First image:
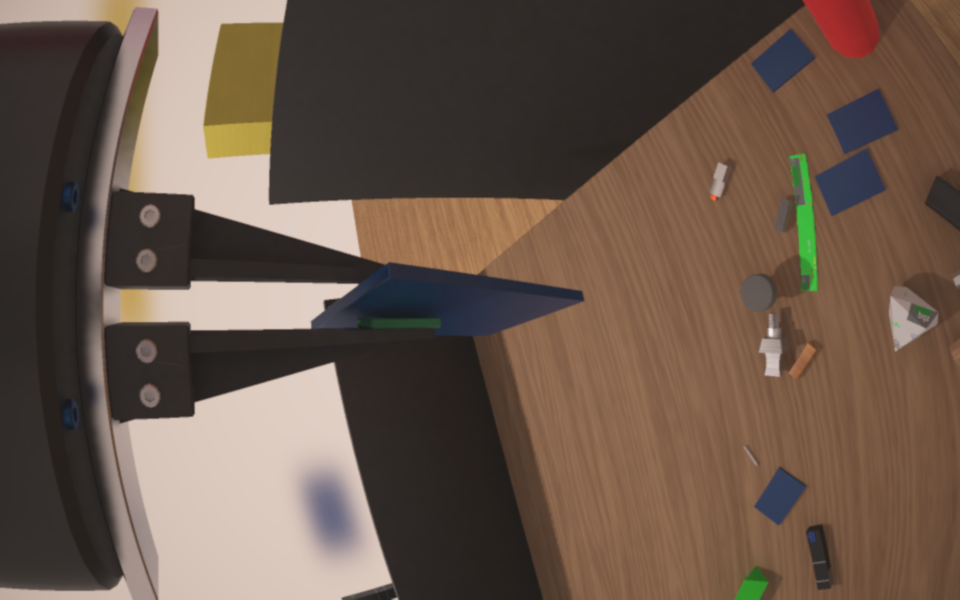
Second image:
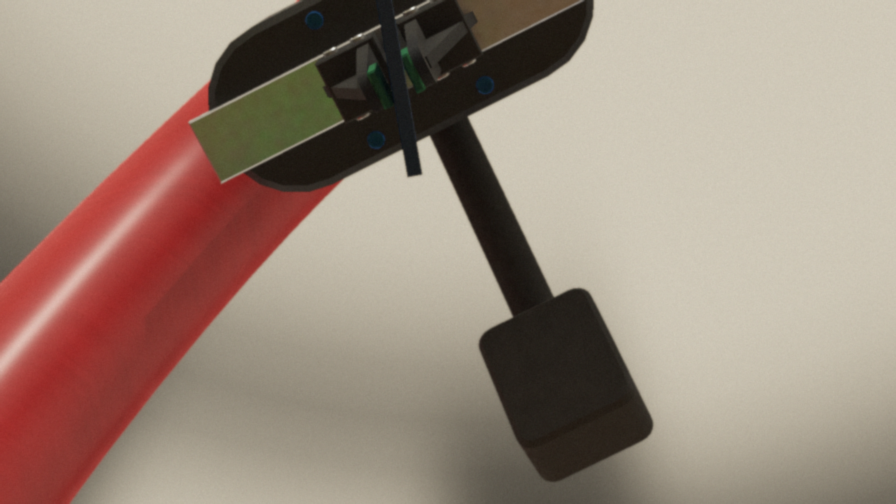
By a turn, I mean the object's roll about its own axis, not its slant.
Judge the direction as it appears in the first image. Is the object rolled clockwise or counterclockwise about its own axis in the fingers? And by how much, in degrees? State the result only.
17 deg counterclockwise

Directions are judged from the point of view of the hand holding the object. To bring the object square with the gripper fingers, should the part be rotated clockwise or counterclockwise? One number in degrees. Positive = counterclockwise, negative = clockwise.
-17

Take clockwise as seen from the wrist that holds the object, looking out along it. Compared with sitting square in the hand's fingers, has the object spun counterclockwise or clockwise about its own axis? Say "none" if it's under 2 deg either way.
counterclockwise
